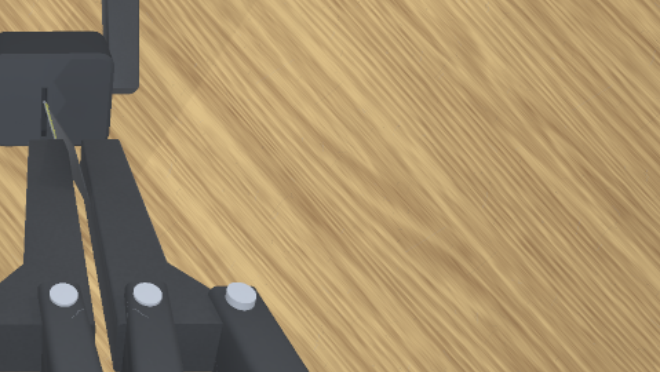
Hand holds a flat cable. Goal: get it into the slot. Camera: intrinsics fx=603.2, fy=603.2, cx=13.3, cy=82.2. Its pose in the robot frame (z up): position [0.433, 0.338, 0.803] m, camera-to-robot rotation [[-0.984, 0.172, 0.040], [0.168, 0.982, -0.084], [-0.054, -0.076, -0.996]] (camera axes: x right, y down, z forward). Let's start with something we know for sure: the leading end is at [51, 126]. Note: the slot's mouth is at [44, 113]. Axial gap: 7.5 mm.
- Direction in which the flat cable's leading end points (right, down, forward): [-0.07, -0.15, 0.99]

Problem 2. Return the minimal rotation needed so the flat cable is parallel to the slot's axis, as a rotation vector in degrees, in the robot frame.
[-17, 6, -3]

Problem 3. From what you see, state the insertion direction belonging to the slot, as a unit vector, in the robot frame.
[-0.04, -0.51, -0.86]

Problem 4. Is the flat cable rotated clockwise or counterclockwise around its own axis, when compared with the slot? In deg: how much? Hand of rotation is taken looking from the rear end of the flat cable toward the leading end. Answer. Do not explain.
Counterclockwise, 16°
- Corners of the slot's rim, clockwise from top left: [42, 88], [47, 88], [46, 136], [41, 136]

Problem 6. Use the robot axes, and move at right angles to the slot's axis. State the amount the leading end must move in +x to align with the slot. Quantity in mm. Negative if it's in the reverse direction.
1.7
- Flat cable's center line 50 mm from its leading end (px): [81, 178]

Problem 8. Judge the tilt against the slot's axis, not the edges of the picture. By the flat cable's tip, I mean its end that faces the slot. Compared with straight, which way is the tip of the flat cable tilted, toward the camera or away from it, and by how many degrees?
Away from the camera, 17°
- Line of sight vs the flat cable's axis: 15°

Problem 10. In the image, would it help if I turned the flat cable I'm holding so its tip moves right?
Yes

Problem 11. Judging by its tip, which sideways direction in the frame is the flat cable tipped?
Left

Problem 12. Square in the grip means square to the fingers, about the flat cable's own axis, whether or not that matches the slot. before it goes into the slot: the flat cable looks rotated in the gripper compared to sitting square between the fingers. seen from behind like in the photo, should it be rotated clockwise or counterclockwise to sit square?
clockwise

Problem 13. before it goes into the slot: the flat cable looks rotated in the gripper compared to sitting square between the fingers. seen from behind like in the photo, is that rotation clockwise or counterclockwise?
counterclockwise
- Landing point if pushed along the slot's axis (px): [49, 113]

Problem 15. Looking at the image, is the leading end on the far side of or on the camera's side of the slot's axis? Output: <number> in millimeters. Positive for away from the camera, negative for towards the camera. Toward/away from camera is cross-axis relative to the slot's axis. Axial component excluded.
0.5
